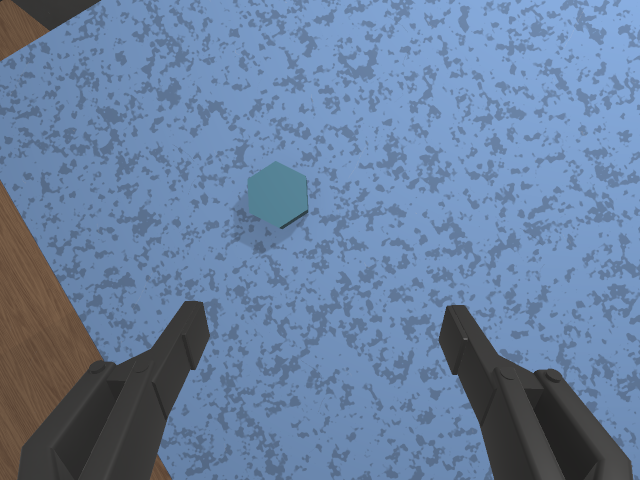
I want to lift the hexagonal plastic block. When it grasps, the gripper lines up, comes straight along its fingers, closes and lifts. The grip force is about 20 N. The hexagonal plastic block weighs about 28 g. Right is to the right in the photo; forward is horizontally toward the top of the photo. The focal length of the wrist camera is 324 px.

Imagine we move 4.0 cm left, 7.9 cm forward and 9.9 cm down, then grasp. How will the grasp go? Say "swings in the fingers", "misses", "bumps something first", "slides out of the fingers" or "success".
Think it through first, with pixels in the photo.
Open fingertips: (203, 187) and (342, 188)
Their height above the table: 1.2 cm
Way in: clear.
The fingers overlap it by 1.3 cm from their tips.
Width at the pads: 4.3 cm
Once gripped, the pads press on it head-on.
Weight: about 28 g
Center of mass: (279, 196)
The pads can hold that.
Answer: success

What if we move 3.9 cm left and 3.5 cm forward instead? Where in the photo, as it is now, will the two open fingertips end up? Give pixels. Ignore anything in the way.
(123, 242) and (355, 245)

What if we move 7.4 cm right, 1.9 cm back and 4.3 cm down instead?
(359, 336) and (543, 339)

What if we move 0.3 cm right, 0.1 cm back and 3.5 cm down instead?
(233, 307) and (424, 310)

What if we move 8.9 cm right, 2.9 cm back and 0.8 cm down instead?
(397, 376) and (625, 381)

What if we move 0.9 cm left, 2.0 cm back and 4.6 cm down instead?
(220, 336) and (399, 339)

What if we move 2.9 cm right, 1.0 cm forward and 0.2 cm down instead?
(270, 297) and (502, 300)

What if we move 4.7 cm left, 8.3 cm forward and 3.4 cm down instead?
(148, 159) and (335, 161)

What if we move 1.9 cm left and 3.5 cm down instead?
(194, 305) and (384, 308)
